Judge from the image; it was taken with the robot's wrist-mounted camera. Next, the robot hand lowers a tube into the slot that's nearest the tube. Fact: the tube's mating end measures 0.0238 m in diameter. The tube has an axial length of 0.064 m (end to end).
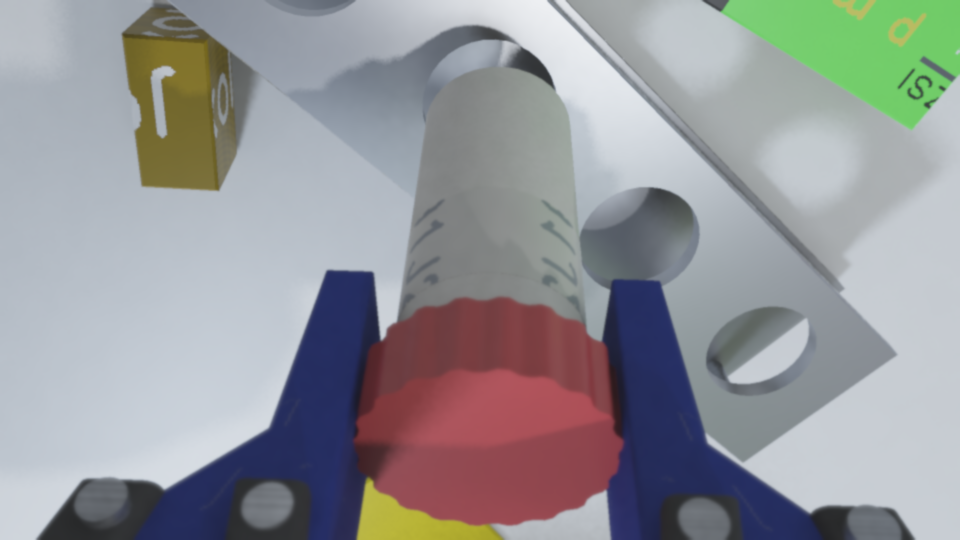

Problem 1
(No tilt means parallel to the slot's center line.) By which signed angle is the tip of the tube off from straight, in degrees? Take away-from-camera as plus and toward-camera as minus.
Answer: -11°
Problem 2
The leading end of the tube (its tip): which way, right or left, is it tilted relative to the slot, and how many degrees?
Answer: Right, 7°
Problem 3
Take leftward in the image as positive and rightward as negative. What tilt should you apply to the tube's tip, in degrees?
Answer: 7°
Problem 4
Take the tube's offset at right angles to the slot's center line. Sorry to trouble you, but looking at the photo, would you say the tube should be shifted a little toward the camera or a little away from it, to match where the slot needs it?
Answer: away
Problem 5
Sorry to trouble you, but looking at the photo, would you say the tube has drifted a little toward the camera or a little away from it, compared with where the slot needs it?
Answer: toward
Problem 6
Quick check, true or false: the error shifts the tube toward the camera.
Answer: True
